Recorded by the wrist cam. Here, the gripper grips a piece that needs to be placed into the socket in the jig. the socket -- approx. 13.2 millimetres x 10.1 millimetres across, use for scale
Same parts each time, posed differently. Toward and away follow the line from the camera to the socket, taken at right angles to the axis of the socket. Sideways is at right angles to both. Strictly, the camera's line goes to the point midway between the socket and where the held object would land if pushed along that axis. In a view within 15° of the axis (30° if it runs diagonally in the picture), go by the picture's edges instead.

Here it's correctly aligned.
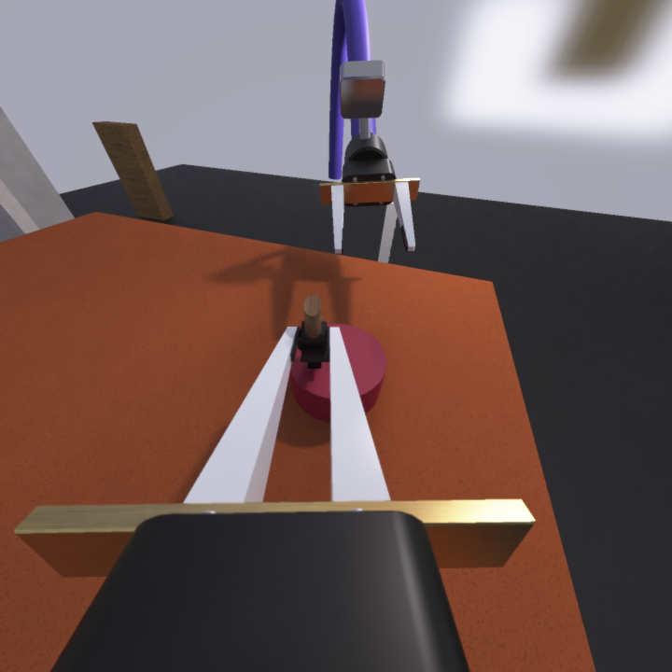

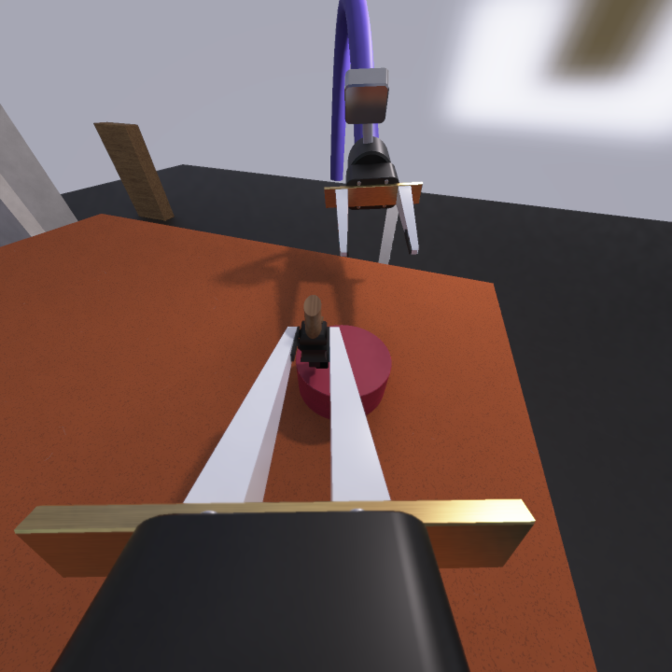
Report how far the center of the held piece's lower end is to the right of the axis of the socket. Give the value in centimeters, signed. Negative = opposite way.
-0.6
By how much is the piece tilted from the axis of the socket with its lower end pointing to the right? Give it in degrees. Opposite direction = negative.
0
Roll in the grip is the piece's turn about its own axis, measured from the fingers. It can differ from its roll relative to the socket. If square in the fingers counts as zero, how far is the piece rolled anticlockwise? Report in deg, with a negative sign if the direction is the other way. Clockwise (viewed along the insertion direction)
0
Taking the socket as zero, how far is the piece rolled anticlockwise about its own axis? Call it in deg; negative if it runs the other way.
0
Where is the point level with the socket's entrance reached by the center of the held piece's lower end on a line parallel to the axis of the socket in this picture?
[315, 365]

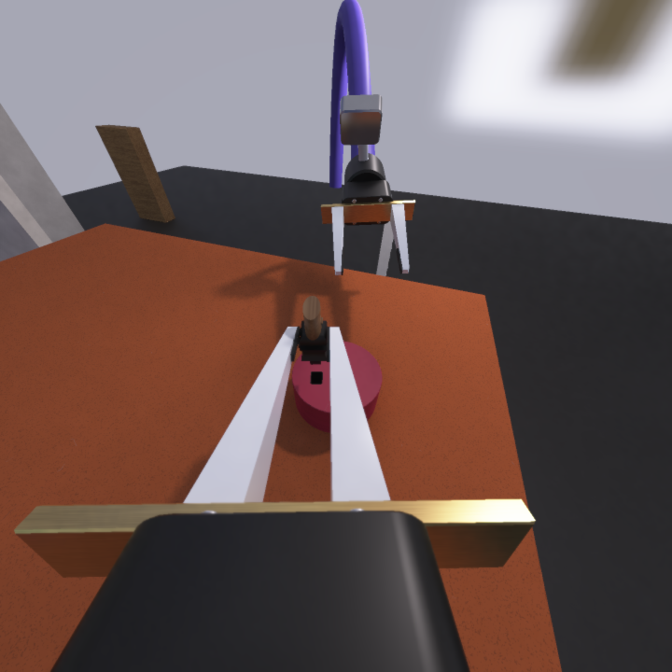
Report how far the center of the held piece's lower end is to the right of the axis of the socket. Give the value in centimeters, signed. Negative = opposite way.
0.0
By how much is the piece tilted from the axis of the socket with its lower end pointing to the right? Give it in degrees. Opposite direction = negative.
2
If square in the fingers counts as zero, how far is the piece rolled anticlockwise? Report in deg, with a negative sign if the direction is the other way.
0
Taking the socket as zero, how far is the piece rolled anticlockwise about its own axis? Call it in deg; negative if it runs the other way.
0
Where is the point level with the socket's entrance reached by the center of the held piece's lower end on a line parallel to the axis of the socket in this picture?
[316, 377]

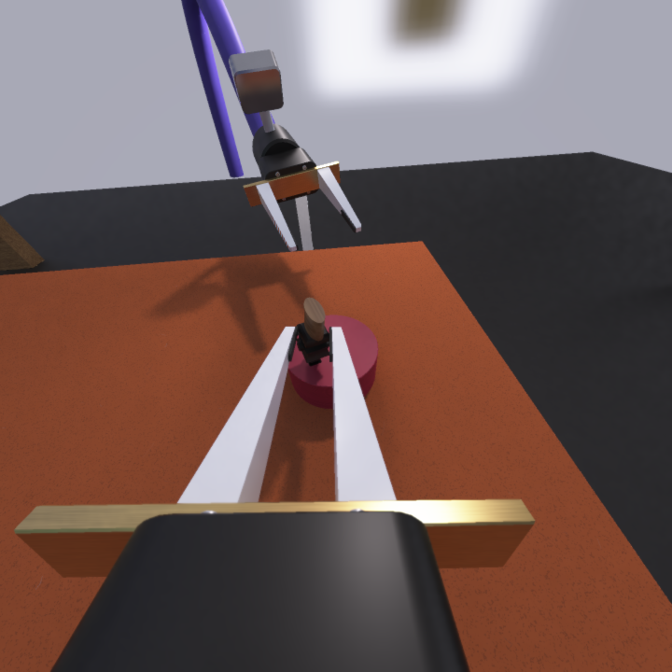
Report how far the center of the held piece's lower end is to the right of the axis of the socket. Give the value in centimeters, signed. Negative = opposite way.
0.0
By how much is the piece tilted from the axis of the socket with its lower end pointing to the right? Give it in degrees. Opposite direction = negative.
-6
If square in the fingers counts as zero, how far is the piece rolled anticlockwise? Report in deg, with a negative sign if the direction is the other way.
24
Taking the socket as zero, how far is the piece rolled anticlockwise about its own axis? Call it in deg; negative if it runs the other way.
2
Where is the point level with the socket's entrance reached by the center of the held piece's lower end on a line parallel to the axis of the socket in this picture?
[313, 358]

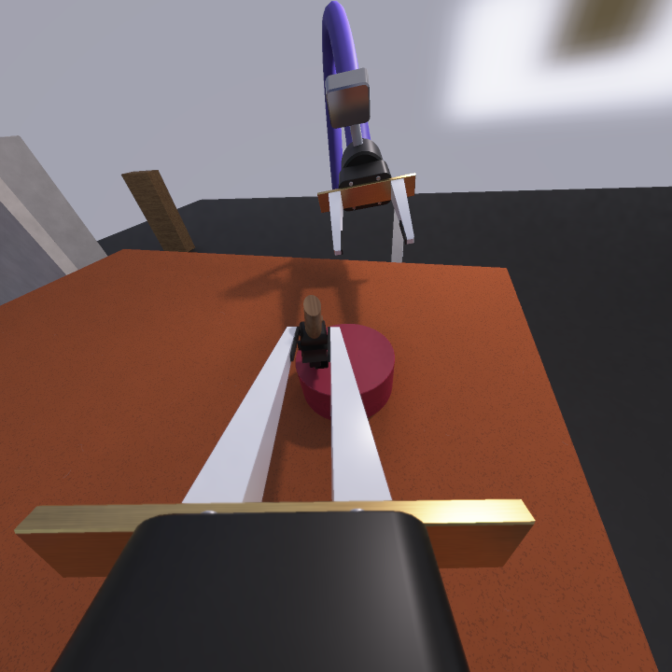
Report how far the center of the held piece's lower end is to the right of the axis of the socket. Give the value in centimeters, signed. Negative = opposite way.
-0.6
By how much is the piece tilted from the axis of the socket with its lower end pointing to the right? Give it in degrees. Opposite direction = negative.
-7
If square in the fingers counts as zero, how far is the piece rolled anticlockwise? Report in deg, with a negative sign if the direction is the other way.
8
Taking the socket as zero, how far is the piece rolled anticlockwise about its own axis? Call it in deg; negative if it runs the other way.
8
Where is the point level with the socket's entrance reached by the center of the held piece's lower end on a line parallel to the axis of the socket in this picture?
[314, 362]

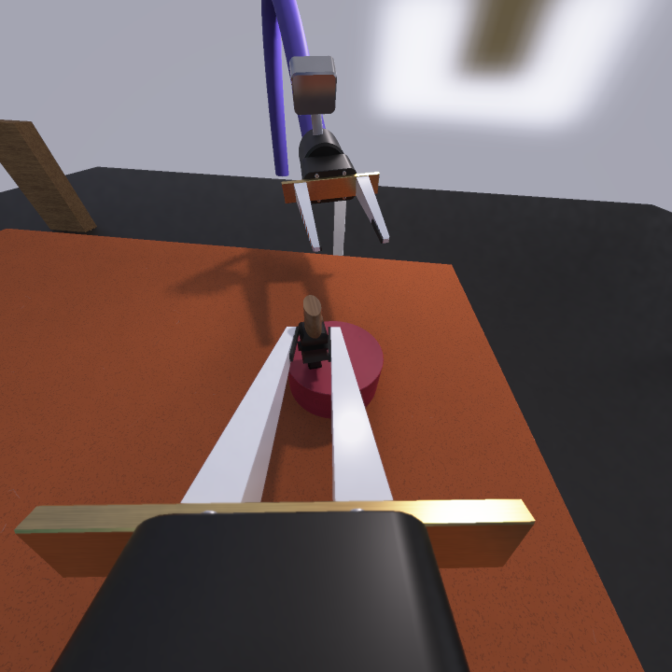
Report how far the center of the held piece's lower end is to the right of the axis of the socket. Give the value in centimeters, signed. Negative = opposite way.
0.0
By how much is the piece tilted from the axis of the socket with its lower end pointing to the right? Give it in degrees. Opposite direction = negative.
0
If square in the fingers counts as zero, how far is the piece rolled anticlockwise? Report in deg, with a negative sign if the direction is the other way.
12
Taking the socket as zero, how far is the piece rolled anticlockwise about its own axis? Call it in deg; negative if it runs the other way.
0
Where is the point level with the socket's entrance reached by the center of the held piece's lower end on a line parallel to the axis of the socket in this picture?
[314, 361]

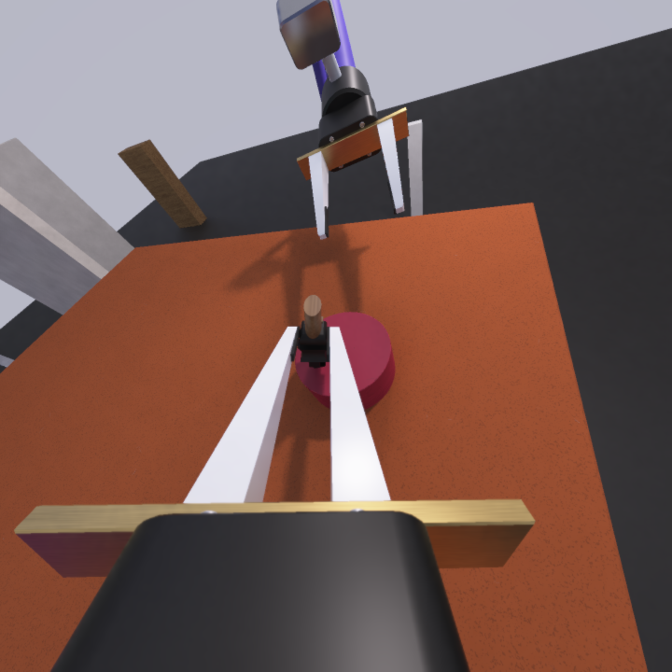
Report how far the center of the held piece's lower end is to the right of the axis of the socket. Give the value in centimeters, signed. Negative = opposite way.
-0.4
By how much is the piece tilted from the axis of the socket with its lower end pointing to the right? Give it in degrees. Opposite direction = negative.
-20
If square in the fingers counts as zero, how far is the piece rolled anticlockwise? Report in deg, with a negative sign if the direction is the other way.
0
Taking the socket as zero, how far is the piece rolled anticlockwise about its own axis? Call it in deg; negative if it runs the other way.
0
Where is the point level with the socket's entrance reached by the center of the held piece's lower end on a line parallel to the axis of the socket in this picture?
[316, 364]

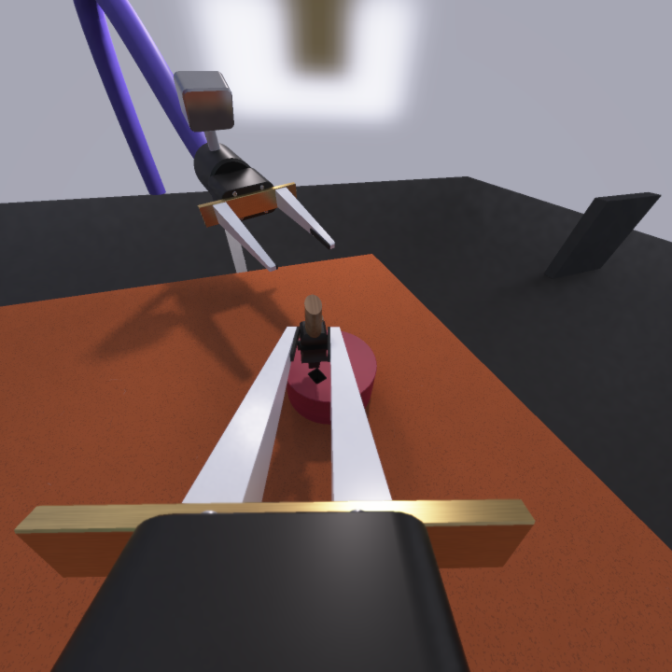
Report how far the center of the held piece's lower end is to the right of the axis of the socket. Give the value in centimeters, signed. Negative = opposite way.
-0.2
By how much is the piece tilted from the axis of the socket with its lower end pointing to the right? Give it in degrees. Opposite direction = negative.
-2
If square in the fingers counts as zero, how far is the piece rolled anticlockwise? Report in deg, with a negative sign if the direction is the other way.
8
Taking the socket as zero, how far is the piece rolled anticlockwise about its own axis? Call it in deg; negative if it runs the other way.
-30
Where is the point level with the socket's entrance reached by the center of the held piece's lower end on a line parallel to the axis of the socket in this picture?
[314, 372]
